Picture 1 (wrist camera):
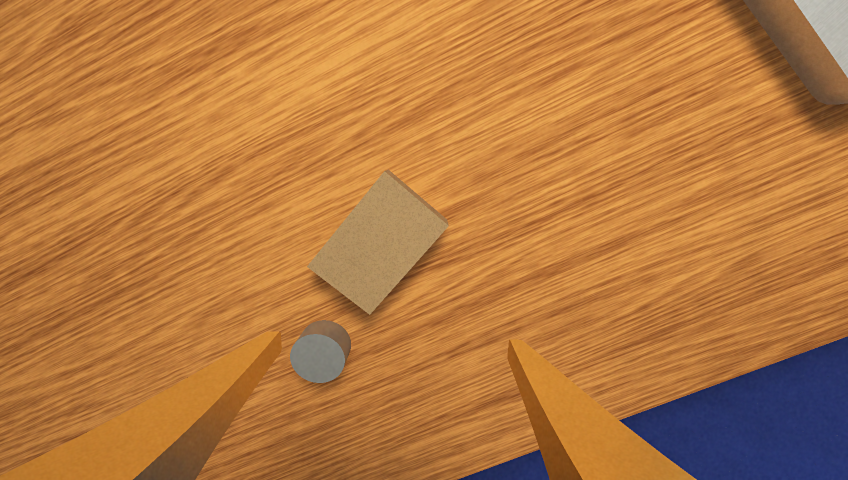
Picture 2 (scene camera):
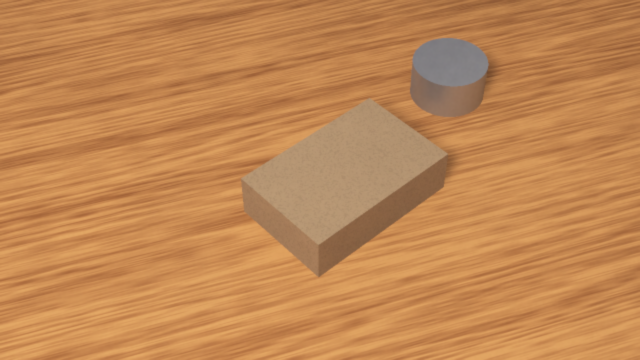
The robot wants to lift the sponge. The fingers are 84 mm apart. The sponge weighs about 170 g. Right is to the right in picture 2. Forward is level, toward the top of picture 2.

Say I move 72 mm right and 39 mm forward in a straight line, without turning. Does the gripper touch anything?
No.
